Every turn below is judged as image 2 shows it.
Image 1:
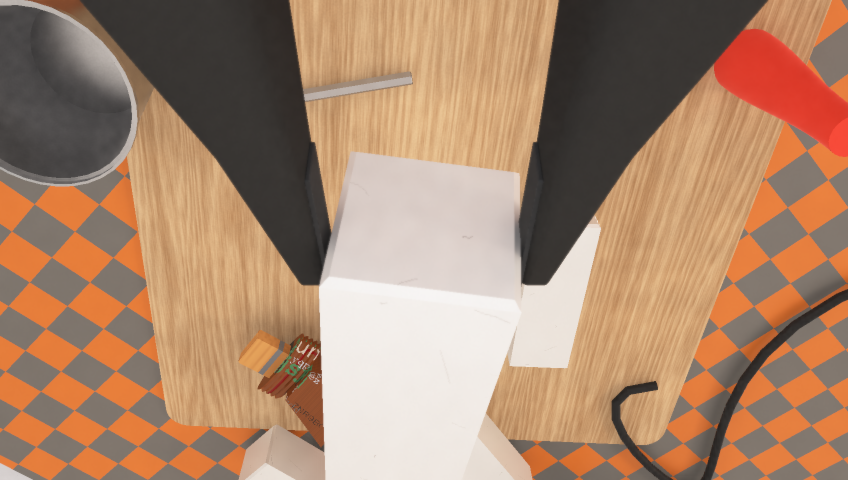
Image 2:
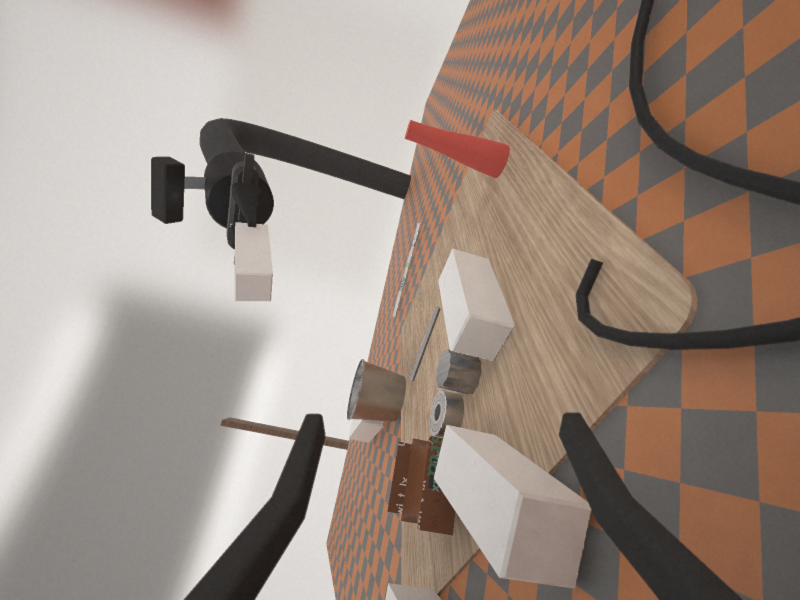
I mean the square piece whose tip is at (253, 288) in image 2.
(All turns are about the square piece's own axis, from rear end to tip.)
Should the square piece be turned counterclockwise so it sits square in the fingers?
no
